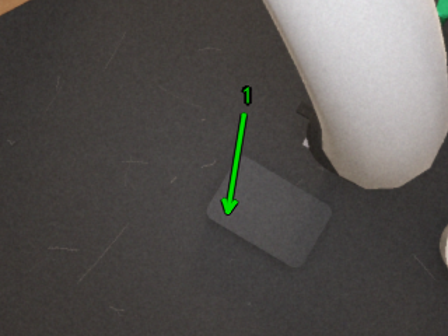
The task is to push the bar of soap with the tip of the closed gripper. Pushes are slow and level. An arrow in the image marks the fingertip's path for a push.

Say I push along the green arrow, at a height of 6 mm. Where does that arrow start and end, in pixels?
From (244, 114) to (227, 212)

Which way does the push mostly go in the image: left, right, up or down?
down

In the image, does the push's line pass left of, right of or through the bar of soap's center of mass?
Left of it

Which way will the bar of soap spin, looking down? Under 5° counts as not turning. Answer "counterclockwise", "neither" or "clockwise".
counterclockwise
